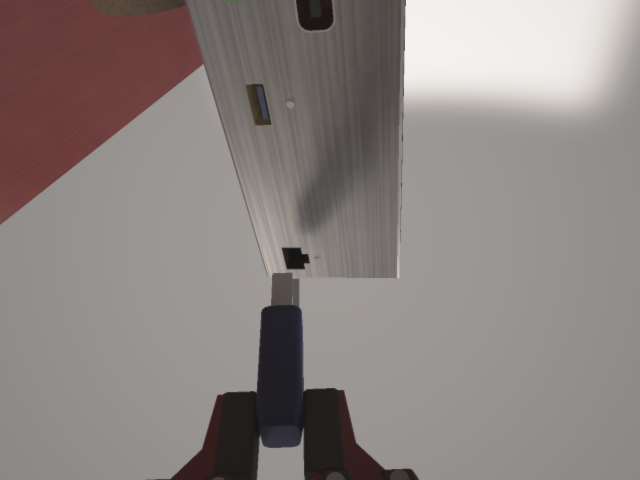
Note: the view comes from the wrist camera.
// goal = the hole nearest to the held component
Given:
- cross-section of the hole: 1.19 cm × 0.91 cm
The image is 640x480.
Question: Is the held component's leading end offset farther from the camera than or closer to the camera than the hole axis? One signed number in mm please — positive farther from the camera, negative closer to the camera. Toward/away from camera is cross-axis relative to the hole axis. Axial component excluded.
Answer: -0.8
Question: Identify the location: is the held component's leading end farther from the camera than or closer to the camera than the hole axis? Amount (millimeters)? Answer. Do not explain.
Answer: closer, 0.8 mm
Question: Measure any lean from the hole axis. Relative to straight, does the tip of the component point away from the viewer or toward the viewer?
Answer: away
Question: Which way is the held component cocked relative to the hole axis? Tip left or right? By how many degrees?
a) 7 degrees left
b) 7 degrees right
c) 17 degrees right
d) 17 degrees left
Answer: a
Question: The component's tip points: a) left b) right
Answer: a
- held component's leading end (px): [283, 283]
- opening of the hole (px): [293, 258]
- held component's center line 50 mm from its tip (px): [280, 431]
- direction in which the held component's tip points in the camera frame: [-0.04, -0.73, 0.69]
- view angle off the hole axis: 50 degrees
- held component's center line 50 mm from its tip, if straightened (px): [255, 431]
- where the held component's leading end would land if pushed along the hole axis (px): [288, 256]
